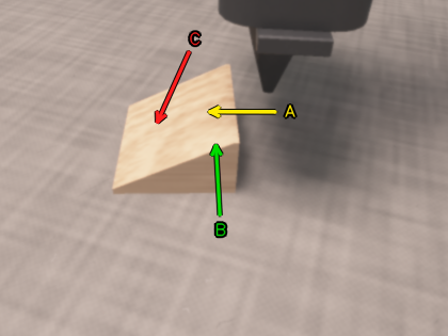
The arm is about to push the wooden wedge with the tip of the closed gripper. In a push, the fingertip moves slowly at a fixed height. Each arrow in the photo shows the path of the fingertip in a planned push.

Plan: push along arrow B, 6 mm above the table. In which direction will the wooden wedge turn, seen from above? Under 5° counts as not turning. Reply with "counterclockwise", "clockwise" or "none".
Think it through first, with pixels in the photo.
The push goes from [219, 214] to [216, 145].
In the photo, it goes mostly up.
The center of mass is at [191, 131]. Projected to the push's height, it's at [191, 137].
The push's line passes right of the center of mass.
Pushing up, right of the center of mass, turns it counterclockwise.
Answer: counterclockwise
